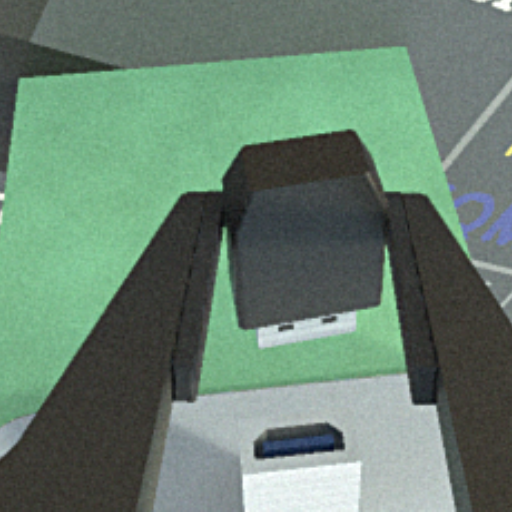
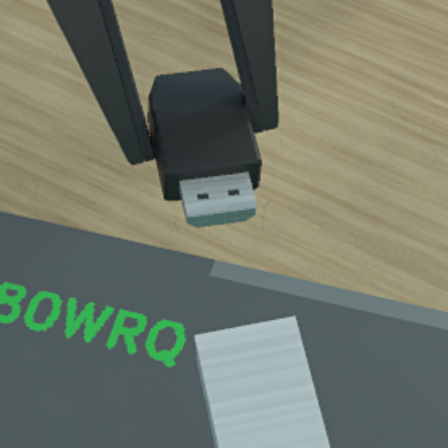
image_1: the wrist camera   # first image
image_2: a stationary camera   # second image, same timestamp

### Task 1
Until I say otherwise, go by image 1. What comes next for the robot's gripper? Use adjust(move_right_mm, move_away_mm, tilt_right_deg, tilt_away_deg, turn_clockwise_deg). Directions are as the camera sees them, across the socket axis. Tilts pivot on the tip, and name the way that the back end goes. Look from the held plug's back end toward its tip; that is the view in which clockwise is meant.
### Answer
adjust(-0.9, -1.8, 0, 0, 5)

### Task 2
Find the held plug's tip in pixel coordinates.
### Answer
[304, 327]

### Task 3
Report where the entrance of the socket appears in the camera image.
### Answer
[298, 440]

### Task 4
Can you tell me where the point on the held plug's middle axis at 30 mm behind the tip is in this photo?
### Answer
[304, 189]

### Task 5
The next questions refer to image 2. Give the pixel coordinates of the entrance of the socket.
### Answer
[245, 338]

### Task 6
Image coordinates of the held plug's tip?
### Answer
[221, 218]

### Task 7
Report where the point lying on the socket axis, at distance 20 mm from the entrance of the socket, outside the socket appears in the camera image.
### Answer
[224, 249]

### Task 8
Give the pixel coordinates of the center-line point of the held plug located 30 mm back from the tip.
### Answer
[194, 102]

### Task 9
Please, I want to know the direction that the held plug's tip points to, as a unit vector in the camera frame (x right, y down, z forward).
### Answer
[0.20, 0.73, -0.65]

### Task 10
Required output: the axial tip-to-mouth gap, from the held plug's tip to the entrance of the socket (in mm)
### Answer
28 mm

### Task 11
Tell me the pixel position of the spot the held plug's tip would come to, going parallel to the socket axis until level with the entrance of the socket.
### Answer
[251, 342]

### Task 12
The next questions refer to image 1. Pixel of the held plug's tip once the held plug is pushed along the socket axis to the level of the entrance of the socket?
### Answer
[304, 429]

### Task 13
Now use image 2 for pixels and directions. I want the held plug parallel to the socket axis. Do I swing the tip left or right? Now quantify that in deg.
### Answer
0 deg
